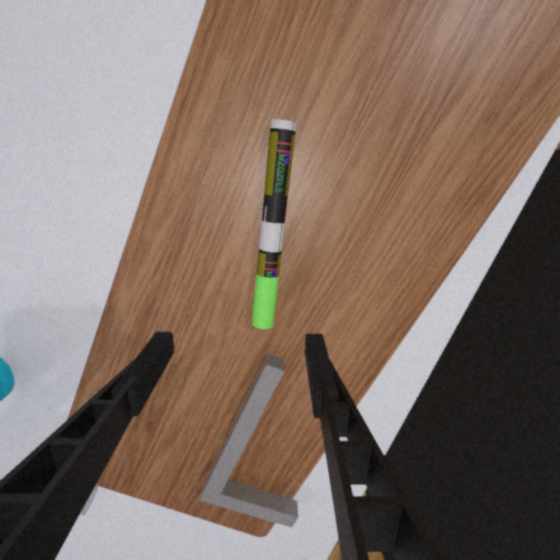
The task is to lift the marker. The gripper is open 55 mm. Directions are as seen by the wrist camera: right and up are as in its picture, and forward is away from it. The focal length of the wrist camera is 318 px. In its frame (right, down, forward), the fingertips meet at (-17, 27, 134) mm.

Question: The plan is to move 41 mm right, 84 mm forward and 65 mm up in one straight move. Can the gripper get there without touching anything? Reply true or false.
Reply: false

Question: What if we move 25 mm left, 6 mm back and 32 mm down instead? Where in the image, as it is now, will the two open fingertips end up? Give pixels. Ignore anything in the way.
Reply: (107, 425) and (244, 426)

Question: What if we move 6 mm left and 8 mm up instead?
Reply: (161, 323) and (291, 325)
